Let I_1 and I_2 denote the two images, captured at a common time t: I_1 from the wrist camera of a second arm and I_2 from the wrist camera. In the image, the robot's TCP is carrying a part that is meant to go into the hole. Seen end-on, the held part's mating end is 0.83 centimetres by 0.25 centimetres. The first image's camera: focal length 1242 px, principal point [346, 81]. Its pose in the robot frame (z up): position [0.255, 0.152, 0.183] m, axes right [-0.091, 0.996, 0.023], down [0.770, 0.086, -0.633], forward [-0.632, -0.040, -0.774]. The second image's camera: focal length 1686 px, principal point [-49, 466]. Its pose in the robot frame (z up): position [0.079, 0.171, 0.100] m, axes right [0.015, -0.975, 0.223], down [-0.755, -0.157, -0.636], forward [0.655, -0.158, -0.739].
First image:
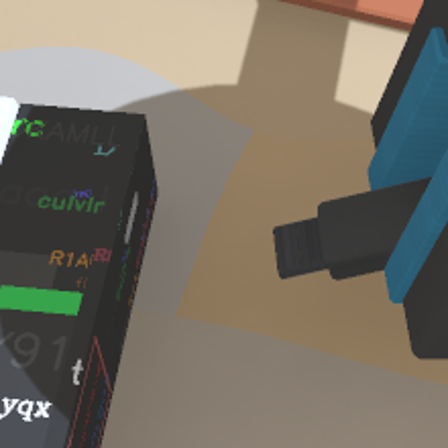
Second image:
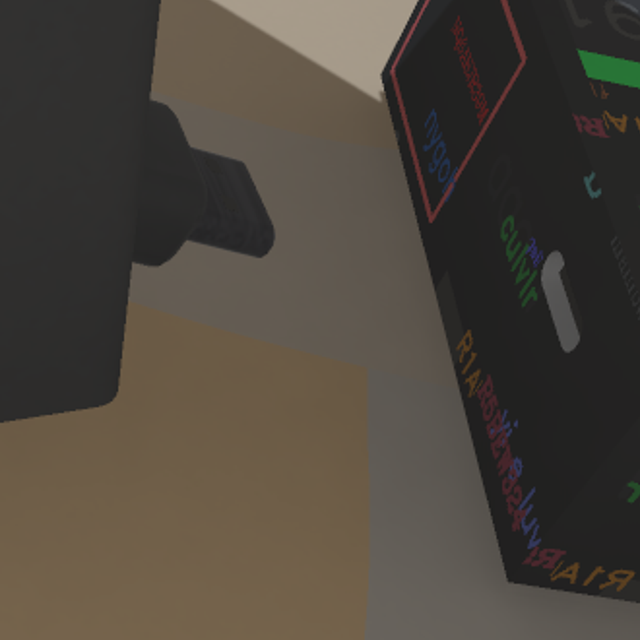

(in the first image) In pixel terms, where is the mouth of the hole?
[131, 217]

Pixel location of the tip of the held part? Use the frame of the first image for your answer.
[276, 253]

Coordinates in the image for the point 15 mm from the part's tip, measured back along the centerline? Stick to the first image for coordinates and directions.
[380, 229]

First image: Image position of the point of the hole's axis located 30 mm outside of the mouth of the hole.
[341, 236]

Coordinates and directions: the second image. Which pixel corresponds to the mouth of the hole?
[561, 300]

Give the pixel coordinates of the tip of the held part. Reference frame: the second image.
[251, 209]

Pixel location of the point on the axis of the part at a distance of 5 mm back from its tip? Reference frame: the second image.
[190, 193]

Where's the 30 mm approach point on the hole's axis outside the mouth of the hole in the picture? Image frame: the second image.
[128, 218]

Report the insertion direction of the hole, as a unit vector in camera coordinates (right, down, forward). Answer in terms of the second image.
[0.97, 0.16, 0.16]

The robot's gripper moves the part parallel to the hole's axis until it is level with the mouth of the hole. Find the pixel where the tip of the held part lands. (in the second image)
[548, 266]

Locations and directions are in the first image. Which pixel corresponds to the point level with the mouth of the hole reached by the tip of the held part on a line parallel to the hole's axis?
[126, 239]

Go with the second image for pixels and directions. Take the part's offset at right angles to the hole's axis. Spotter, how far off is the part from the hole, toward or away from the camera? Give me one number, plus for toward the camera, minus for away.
-2.9 mm

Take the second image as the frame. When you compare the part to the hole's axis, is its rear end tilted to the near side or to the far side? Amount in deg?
Near side, 18.3°

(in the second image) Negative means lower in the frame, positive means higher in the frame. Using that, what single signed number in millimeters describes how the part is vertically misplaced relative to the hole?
+2.1 mm
